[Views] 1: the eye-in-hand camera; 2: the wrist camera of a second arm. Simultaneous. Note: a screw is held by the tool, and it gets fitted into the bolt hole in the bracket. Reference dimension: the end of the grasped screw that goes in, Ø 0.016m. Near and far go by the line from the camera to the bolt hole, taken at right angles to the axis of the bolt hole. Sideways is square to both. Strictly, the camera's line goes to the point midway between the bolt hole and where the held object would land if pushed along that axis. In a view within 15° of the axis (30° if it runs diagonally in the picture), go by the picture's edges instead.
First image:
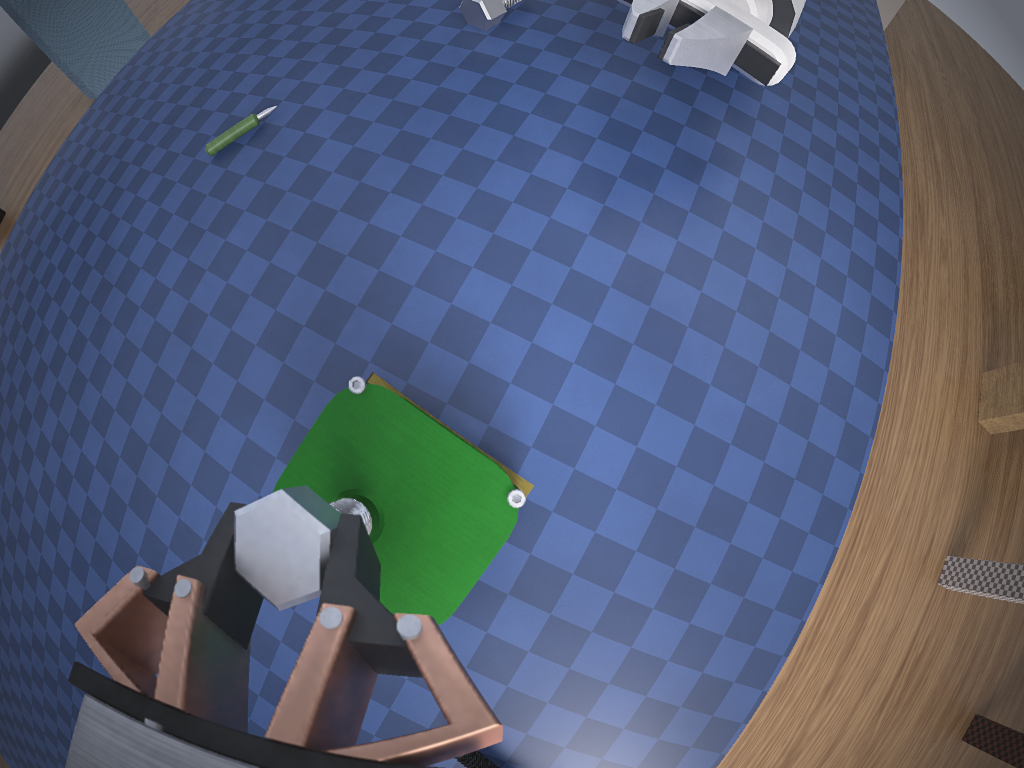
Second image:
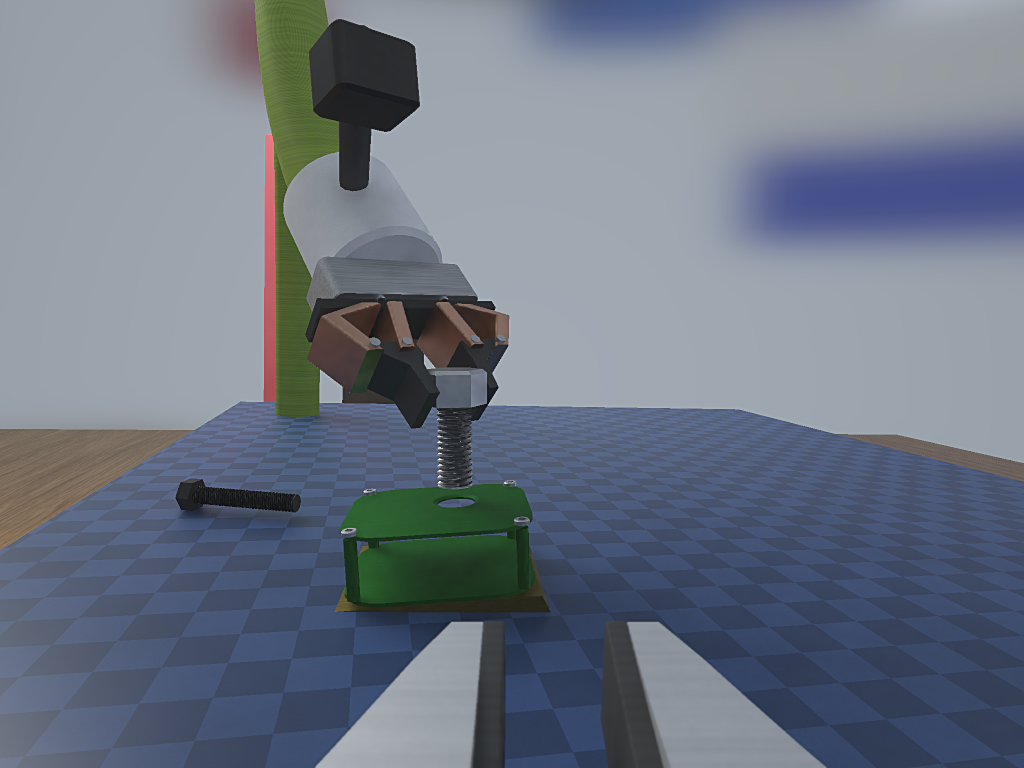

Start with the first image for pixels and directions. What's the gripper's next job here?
It's lined up and straight, so guide it straight in.

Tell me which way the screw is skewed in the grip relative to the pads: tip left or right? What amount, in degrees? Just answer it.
0°
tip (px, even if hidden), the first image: [350, 521]
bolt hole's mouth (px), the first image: [355, 518]
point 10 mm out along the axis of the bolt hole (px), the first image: [347, 523]
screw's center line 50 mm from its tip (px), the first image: [279, 552]
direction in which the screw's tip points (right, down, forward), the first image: [-0.02, 0.15, 0.99]
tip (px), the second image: [455, 486]
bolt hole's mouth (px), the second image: [456, 500]
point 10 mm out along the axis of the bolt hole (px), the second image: [455, 478]
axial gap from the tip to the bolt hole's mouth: 6.6 mm
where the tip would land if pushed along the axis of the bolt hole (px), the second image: [456, 500]
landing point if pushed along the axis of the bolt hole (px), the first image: [356, 518]

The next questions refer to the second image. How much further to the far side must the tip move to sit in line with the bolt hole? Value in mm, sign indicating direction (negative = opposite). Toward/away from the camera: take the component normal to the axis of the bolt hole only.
0.1
